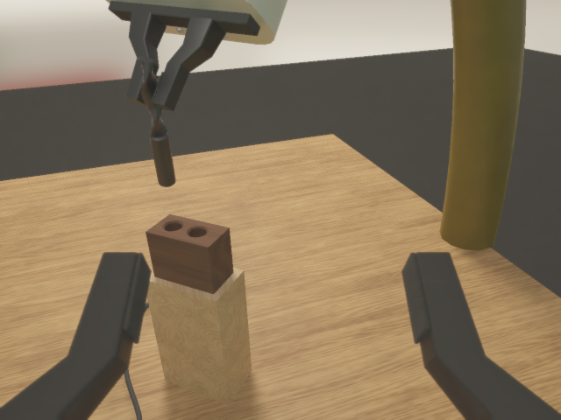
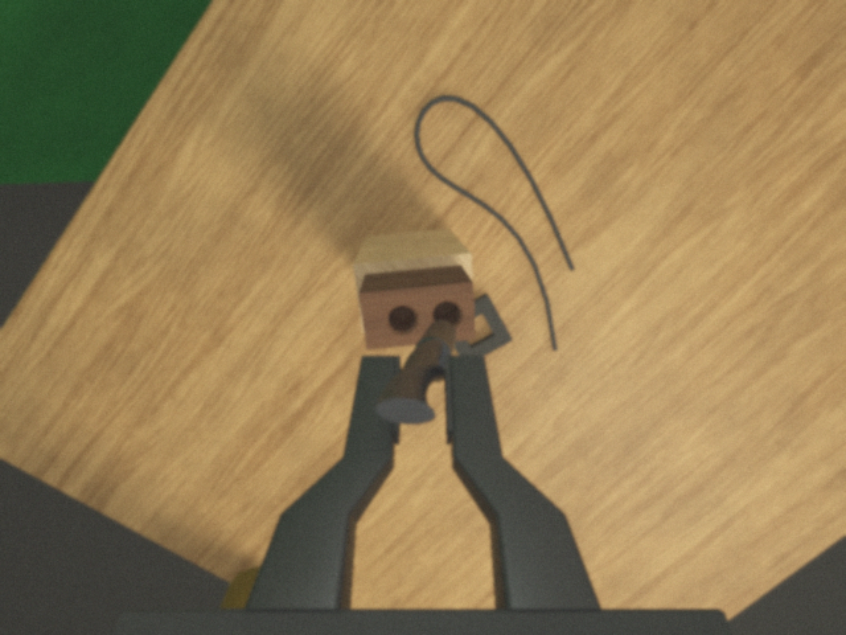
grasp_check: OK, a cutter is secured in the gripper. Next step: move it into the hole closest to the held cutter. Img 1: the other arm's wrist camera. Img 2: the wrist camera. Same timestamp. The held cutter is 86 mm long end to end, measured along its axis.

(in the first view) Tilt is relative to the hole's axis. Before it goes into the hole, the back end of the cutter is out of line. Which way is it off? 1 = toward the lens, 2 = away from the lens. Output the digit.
1

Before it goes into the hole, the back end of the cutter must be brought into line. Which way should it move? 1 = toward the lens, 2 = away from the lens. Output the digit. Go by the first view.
2

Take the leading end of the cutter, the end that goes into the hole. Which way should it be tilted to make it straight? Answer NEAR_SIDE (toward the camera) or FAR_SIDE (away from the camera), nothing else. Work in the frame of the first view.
NEAR_SIDE

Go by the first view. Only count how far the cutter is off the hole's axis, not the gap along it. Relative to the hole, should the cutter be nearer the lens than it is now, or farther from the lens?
Farther

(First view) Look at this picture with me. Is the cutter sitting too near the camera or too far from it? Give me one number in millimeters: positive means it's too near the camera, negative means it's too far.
+7.3 mm
